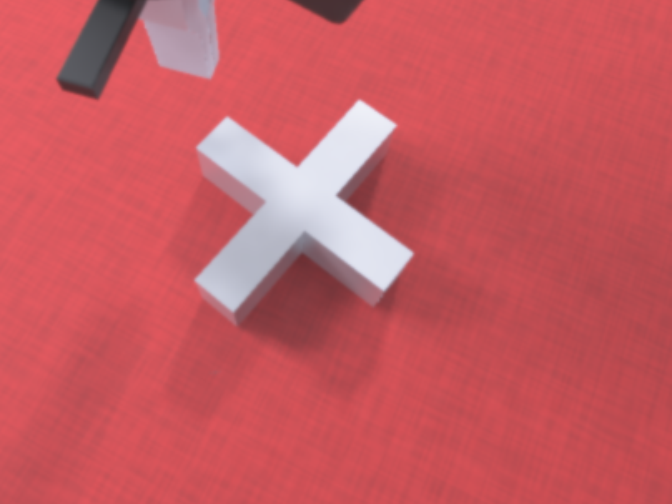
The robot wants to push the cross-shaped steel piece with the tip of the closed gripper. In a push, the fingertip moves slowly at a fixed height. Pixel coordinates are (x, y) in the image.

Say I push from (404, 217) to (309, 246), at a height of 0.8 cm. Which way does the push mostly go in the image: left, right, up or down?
left

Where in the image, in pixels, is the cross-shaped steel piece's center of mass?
(299, 211)

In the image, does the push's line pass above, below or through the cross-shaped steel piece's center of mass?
Below it

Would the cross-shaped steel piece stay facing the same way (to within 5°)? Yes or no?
No
